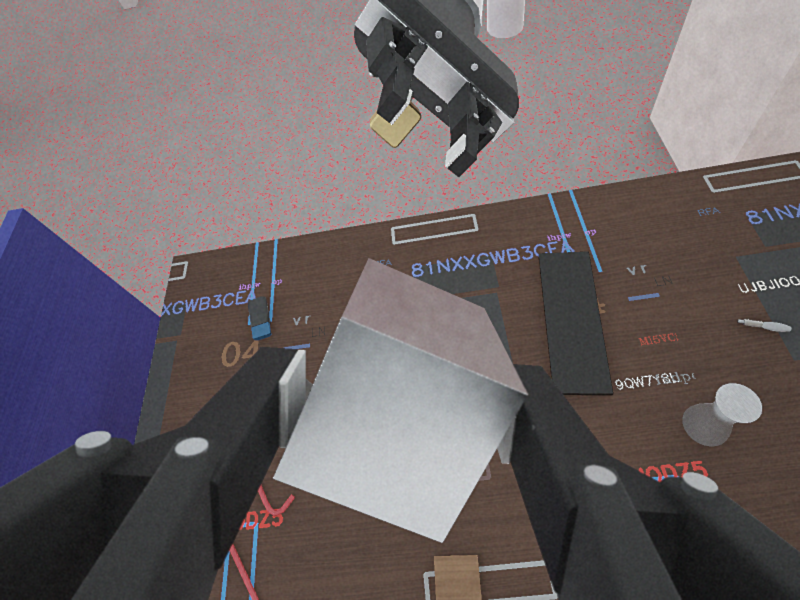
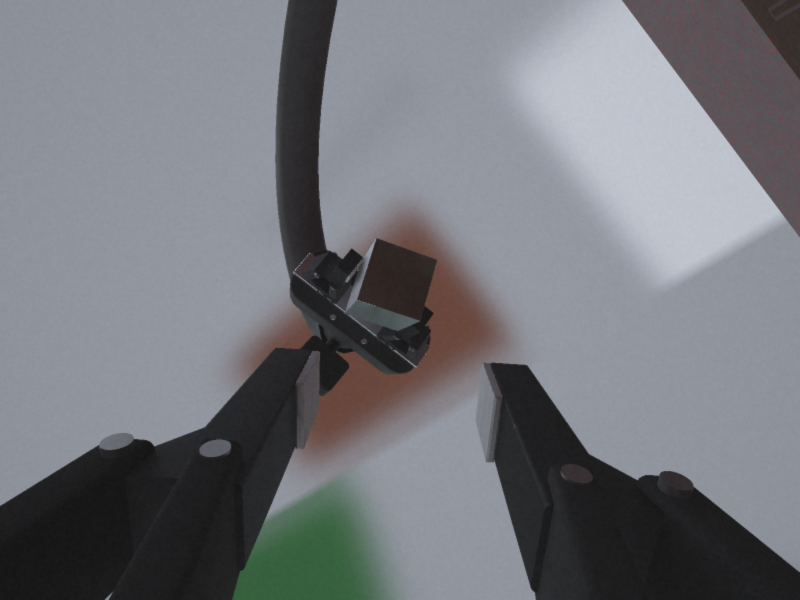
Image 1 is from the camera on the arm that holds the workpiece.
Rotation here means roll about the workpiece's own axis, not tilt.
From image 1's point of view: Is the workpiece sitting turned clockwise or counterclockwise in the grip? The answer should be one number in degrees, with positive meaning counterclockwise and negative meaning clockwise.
-20
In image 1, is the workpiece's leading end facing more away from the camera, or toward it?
Away
